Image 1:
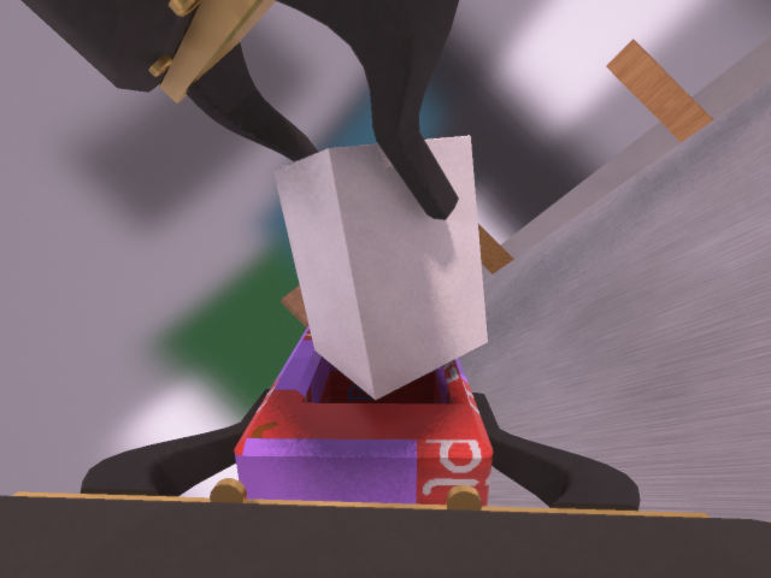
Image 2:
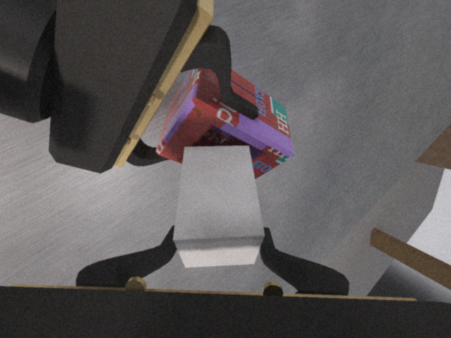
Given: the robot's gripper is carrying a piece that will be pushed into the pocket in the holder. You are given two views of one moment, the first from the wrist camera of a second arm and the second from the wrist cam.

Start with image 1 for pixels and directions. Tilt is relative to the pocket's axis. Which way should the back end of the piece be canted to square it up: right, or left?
It should be canted right.

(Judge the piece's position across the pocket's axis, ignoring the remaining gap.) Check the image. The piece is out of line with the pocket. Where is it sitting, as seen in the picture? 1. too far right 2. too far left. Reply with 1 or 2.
1

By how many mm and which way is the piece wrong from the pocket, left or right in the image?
4.6 mm right

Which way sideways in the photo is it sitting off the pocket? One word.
right

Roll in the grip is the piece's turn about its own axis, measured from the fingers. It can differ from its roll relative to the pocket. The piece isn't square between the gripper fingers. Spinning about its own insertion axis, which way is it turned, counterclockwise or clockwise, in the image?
clockwise

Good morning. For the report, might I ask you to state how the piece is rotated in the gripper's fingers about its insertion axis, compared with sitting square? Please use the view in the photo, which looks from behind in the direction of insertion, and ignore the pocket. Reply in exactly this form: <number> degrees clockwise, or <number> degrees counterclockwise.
2.9 degrees clockwise

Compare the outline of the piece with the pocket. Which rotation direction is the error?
Counterclockwise

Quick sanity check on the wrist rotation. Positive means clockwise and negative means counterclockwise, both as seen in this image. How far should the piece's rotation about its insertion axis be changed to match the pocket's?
34.2°

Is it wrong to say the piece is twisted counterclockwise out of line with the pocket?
No
